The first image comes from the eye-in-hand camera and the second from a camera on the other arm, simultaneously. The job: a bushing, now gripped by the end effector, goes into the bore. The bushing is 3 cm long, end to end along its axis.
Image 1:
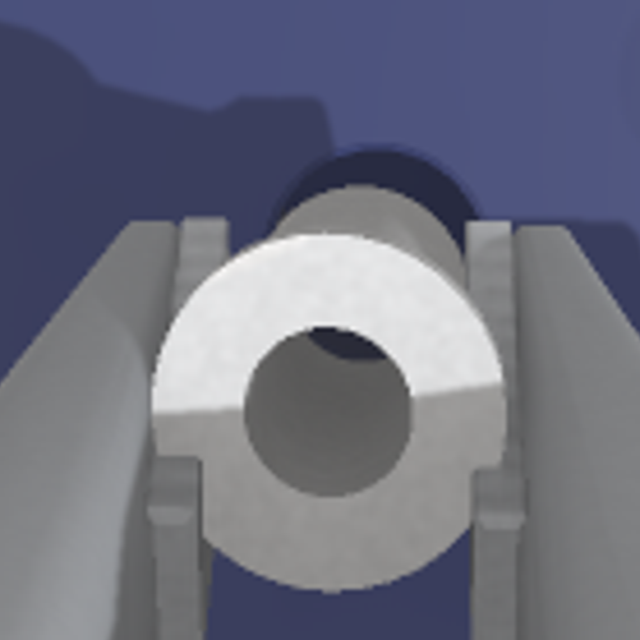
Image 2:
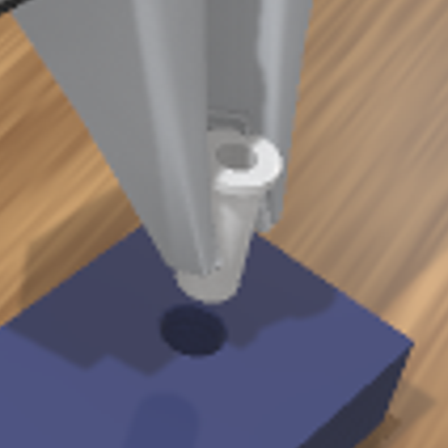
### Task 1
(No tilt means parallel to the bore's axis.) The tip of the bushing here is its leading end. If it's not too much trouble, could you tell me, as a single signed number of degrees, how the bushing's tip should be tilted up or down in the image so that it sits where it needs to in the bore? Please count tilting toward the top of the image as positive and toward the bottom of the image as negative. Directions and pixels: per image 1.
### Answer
-2°
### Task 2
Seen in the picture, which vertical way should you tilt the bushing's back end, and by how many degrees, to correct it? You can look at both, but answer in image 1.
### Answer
Up, 2°
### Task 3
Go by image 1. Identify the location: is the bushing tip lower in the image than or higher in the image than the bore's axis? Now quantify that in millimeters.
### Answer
0.1 mm lower
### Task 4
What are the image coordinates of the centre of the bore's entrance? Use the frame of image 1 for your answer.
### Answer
[378, 258]
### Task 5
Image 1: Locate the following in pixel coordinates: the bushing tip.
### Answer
[361, 293]
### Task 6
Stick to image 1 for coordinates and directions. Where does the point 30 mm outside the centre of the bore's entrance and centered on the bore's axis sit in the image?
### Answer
[370, 339]
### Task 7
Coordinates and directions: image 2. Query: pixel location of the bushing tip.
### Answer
[207, 279]
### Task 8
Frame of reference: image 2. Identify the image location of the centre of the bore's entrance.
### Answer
[193, 329]
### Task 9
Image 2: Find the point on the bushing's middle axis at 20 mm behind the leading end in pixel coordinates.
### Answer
[226, 199]
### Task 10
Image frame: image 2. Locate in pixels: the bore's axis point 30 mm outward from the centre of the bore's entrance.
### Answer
[221, 219]
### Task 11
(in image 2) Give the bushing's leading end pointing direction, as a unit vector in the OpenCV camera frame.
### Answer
[-0.09, 0.72, 0.68]
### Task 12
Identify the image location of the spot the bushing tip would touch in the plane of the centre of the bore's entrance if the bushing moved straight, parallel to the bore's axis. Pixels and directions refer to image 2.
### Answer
[194, 327]
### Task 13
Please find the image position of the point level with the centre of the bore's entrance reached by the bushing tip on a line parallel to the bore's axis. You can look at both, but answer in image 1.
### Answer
[365, 260]
